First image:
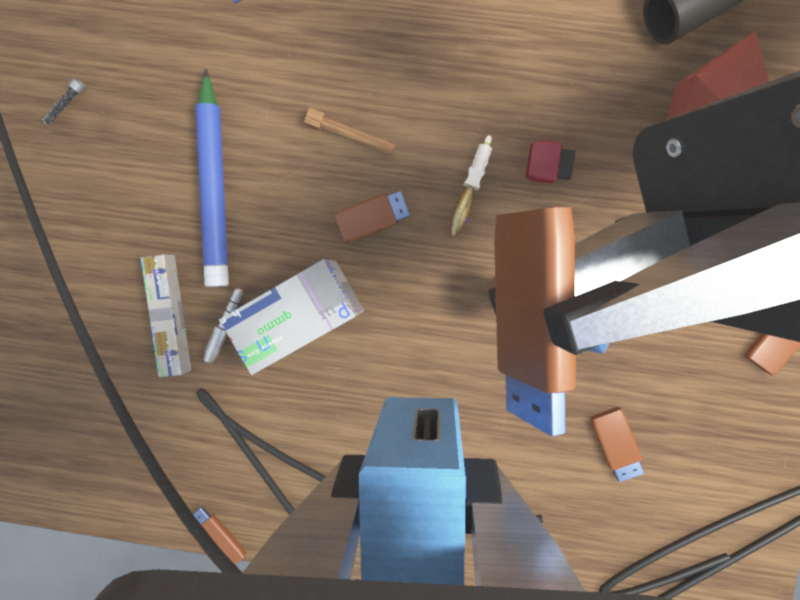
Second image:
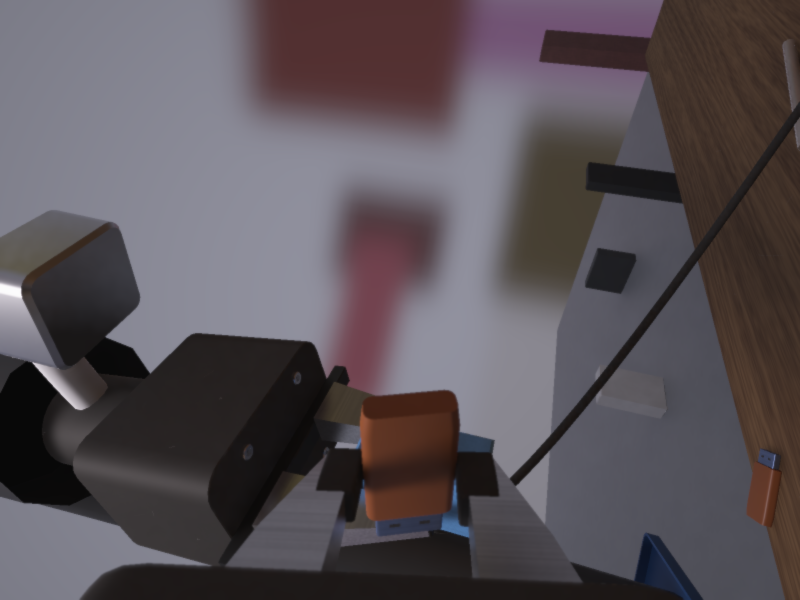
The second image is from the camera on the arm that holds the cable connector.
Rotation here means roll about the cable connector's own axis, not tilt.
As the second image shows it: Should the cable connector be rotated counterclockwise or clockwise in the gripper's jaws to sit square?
Clockwise
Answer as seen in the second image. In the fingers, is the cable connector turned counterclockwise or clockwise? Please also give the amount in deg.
Counterclockwise, 10 degrees
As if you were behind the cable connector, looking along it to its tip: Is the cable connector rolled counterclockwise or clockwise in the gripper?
Counterclockwise
